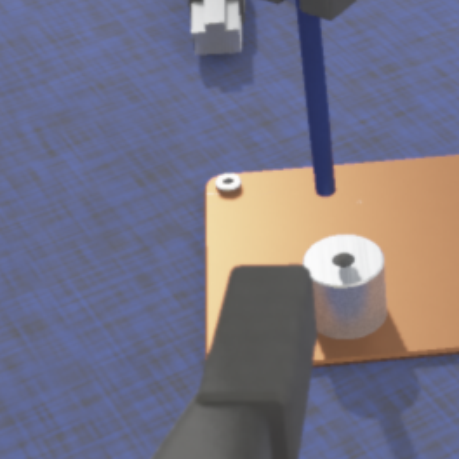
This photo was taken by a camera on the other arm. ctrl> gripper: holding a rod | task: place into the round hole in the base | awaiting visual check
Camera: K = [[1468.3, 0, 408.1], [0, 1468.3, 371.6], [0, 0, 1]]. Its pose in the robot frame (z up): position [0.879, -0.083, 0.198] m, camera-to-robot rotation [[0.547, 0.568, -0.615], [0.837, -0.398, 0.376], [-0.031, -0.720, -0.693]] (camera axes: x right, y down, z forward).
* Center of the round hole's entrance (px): (343, 259)
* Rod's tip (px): (325, 192)
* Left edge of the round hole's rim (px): (331, 260)
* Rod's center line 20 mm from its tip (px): (317, 105)
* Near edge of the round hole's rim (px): (344, 266)
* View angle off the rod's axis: 53 degrees
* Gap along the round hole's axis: 9.5 mm
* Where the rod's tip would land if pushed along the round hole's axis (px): (329, 231)
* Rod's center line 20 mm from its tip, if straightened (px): (318, 105)
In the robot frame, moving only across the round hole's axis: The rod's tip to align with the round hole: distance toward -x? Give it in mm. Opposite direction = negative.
-9.2
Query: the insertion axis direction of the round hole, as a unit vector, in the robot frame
[0.00, 0.00, -1.00]
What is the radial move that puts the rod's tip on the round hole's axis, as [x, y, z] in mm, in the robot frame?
[9.2, -2.3, 0.0]
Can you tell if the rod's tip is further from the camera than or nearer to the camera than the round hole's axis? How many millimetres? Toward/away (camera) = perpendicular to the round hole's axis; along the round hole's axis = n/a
9.2 mm further
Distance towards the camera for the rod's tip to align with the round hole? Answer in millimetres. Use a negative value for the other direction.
9.2
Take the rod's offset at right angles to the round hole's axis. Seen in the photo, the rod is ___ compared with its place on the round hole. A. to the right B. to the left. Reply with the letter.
B
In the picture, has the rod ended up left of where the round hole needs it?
Yes
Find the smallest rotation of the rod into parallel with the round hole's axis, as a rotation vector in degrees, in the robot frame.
[-1, 0, 0]
